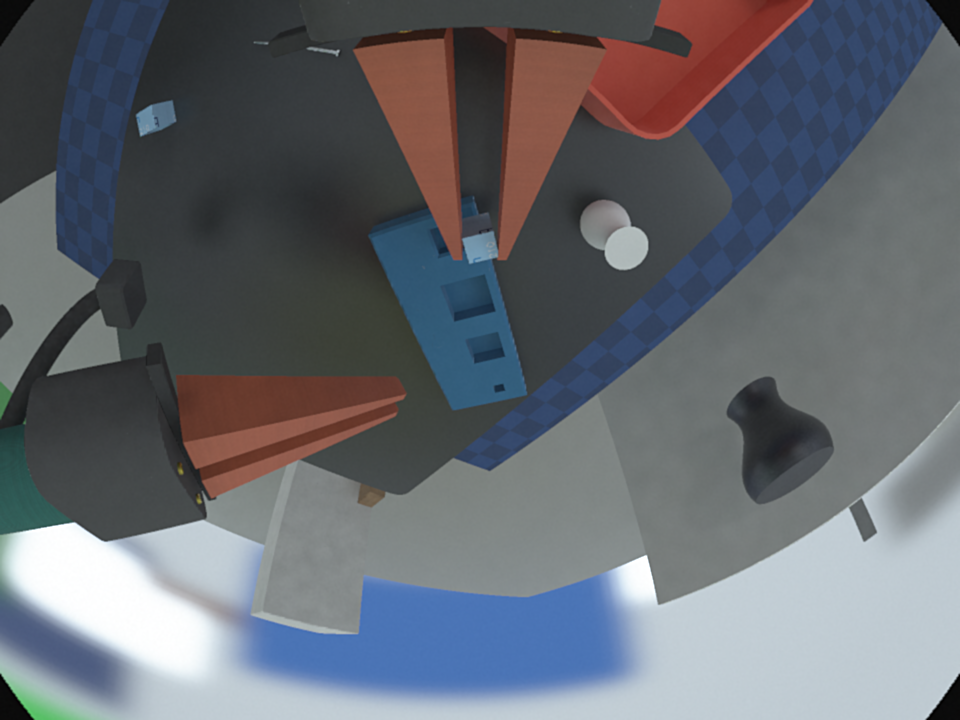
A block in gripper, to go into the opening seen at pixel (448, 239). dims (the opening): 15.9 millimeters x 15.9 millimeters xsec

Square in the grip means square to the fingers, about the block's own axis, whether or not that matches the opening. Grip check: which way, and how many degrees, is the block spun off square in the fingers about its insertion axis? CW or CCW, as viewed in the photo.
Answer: CCW 12.3°

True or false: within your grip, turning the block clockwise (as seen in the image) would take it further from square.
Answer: False

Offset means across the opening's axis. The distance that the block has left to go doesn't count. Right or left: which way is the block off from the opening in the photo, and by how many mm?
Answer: Right, 15 mm

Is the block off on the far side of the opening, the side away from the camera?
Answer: No

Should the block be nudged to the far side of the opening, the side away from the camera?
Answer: Yes

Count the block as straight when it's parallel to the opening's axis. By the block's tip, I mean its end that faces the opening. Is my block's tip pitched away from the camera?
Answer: No.

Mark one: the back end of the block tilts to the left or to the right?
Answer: right
